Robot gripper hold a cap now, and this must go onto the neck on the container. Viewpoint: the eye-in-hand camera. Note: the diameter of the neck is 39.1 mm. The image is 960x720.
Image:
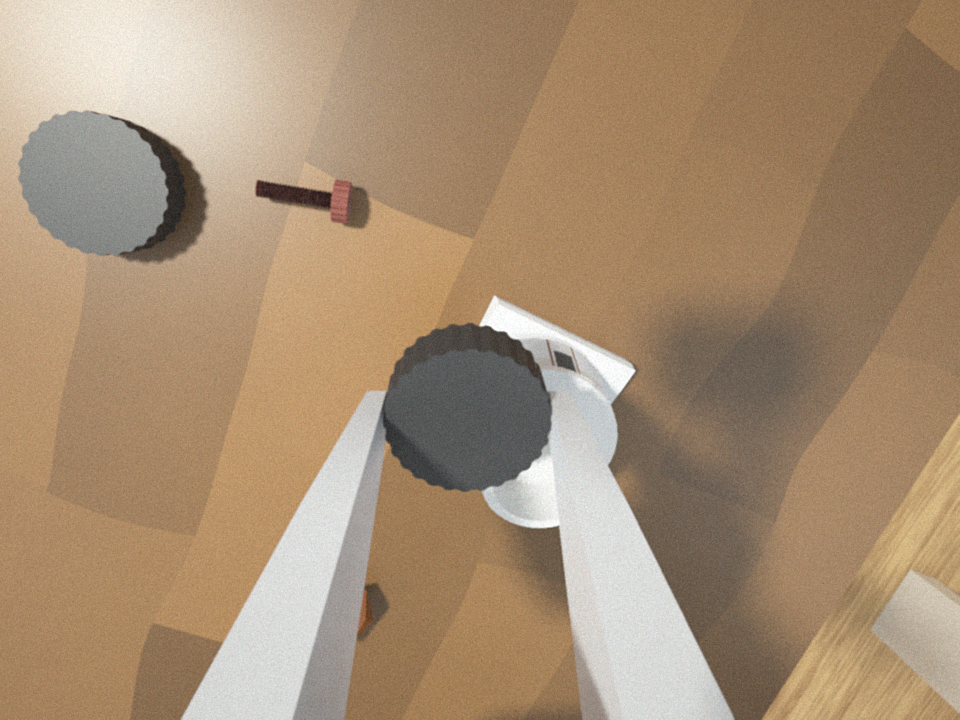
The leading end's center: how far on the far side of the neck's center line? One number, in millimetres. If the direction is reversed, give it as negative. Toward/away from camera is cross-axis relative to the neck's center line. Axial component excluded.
-37

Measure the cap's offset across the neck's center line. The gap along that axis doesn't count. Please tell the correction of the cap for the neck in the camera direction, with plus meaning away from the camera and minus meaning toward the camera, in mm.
+37 mm

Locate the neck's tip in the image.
x=542, y=483

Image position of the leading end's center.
x=466, y=394

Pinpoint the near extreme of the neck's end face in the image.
x=539, y=434

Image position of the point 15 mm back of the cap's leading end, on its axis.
x=468, y=423

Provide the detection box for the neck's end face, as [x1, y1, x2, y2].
[483, 434, 600, 527]

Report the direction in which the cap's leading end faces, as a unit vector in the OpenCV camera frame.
[-0.04, -0.47, 0.88]

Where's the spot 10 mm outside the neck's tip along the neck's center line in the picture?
x=545, y=504

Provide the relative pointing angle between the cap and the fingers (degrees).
7 degrees

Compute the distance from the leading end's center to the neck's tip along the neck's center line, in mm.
3 mm

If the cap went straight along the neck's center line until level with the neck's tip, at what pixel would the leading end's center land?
x=466, y=388

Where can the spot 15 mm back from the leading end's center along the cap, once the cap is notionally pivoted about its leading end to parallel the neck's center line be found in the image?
x=465, y=423
